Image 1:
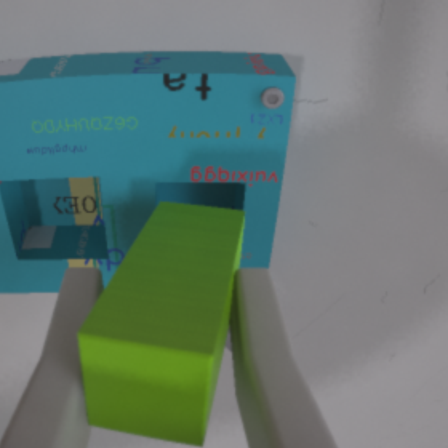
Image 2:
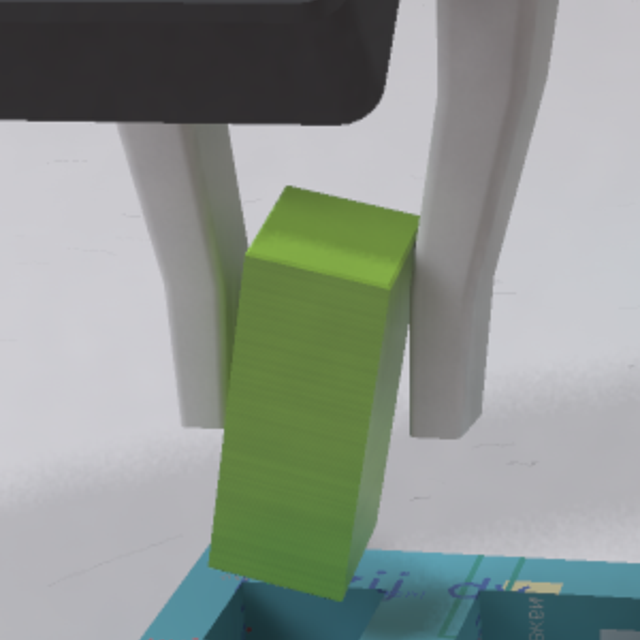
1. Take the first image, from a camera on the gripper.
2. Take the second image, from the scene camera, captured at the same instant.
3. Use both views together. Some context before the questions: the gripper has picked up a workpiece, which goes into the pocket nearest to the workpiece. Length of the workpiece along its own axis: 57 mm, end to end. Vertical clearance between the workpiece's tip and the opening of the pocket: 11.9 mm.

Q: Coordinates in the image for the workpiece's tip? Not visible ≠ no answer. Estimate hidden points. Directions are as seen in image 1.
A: (200, 243)
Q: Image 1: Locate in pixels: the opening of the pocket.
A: (199, 219)
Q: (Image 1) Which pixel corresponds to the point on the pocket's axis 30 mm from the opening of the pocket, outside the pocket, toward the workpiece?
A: (205, 295)
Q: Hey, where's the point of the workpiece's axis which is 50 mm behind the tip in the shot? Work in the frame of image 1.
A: (153, 369)
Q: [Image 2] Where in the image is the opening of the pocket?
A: (295, 615)
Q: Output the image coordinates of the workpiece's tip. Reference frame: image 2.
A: (292, 547)
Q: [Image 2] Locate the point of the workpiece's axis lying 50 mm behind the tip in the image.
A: (331, 275)
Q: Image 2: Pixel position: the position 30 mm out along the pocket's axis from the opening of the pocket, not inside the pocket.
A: (286, 436)
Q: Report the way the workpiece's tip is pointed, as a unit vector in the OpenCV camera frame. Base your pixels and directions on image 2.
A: [-0.07, 0.79, 0.61]
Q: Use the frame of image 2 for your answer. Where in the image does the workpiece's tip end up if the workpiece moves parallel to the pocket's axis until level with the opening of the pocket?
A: (296, 617)
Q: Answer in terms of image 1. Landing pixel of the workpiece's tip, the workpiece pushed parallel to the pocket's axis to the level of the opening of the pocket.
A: (198, 216)
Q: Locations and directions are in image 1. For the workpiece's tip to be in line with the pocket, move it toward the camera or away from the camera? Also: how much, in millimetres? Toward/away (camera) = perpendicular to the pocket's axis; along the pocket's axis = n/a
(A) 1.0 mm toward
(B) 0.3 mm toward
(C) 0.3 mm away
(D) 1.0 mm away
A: D
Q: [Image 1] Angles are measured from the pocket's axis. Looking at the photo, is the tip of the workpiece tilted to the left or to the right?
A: To the right.
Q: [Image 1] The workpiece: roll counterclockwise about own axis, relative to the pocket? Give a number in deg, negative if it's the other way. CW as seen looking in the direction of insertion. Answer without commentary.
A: -1
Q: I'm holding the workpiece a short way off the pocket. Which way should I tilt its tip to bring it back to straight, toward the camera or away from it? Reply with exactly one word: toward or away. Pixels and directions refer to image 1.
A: toward
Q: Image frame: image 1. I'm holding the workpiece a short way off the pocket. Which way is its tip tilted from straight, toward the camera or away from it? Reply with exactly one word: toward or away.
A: away
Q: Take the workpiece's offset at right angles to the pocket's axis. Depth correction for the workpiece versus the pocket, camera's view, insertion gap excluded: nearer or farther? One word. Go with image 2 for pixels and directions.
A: farther
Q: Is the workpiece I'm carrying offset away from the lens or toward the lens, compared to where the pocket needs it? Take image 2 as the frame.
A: It's offset toward the lens.
